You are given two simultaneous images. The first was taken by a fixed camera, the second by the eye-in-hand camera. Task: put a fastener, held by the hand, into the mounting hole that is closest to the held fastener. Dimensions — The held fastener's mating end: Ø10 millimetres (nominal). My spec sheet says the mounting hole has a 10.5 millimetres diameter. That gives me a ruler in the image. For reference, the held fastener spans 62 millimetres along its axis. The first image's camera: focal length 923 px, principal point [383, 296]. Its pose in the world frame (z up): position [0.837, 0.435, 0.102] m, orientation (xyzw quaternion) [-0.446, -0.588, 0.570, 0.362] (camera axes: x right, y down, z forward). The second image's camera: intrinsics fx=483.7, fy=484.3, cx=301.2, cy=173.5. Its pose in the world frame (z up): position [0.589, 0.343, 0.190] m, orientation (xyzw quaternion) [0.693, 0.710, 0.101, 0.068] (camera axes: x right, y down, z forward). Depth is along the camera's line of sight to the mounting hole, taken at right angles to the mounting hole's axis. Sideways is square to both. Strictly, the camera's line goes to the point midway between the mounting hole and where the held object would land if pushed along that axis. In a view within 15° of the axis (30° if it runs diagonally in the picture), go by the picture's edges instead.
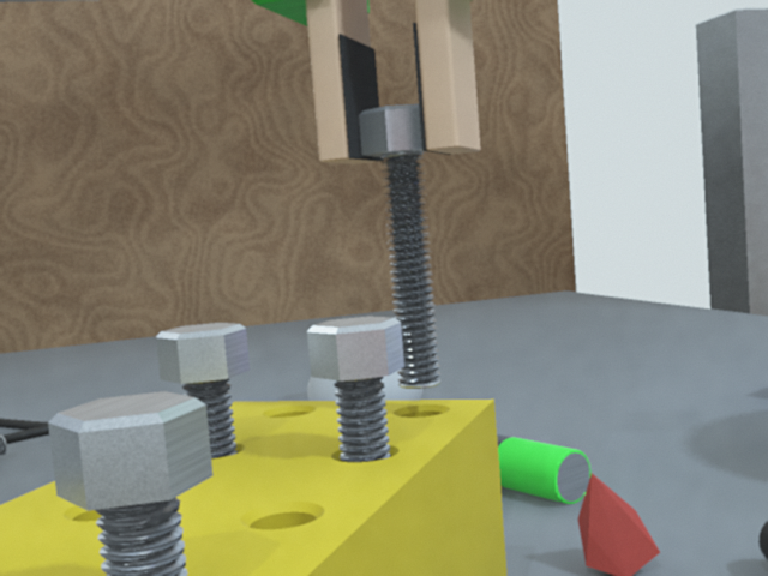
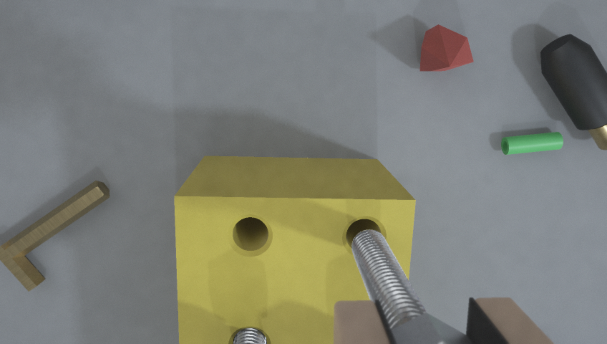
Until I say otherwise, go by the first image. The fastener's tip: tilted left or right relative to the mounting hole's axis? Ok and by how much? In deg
0°
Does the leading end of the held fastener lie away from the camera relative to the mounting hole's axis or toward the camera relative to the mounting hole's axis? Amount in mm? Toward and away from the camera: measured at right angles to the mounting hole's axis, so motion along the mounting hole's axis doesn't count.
toward, 0.1 mm
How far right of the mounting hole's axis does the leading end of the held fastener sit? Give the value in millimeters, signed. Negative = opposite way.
+0.1
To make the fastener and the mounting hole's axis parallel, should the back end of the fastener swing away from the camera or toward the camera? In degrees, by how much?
0°
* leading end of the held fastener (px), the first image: [419, 384]
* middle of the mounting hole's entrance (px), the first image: [421, 410]
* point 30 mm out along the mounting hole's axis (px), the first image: [411, 280]
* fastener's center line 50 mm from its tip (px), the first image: [402, 164]
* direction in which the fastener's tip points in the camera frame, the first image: [0.08, 0.99, 0.09]
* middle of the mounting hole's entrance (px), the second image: [364, 237]
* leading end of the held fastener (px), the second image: [368, 245]
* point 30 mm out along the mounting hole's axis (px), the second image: [385, 283]
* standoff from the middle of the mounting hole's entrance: 6.0 mm
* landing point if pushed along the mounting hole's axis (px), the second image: [364, 237]
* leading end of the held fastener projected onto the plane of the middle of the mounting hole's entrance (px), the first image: [421, 410]
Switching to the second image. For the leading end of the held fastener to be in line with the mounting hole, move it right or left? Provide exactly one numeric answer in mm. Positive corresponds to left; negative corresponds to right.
+0.1
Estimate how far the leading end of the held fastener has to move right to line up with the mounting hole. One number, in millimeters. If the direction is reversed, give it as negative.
-0.1
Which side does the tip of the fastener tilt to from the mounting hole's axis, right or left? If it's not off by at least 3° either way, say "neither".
neither
